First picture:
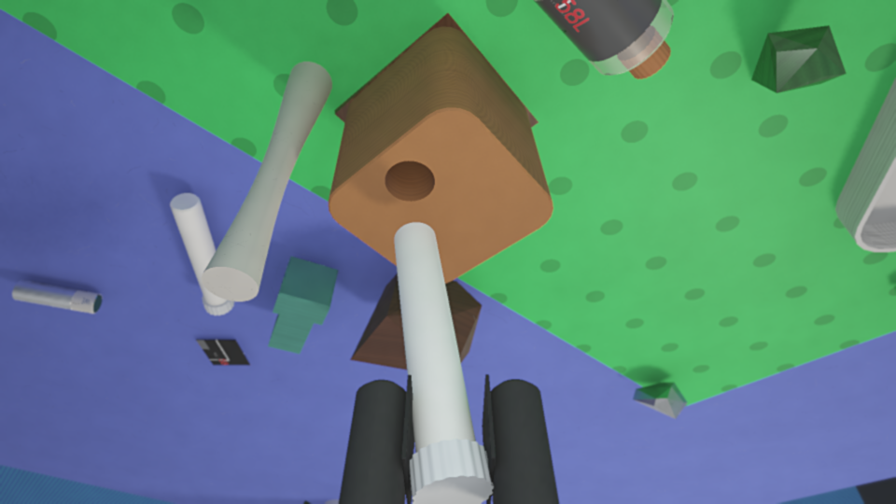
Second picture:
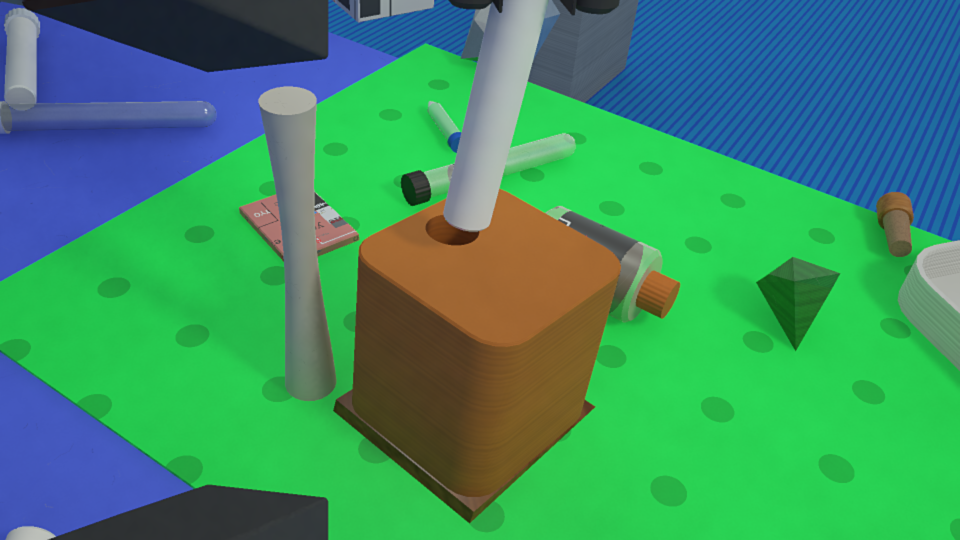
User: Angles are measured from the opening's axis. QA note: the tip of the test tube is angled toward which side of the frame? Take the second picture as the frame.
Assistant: Left
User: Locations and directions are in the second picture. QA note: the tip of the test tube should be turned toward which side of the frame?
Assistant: Right
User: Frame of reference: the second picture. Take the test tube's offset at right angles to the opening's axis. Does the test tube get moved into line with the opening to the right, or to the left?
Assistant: left
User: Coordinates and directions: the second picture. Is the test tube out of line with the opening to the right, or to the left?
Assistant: right
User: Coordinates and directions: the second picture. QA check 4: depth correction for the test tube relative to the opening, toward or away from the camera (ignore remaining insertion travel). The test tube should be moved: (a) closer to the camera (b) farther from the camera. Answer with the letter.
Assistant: b
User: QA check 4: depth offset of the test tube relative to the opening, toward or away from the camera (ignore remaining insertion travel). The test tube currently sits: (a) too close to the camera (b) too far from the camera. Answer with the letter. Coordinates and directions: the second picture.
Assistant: a
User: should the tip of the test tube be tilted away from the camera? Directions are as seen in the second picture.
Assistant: yes
